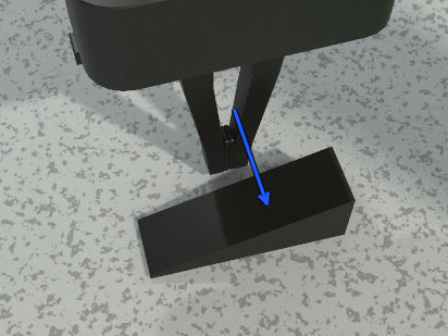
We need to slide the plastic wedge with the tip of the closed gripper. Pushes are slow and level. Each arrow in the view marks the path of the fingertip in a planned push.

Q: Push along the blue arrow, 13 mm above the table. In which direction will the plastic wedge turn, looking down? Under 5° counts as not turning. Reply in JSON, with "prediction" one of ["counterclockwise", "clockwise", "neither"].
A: {"prediction": "neither"}
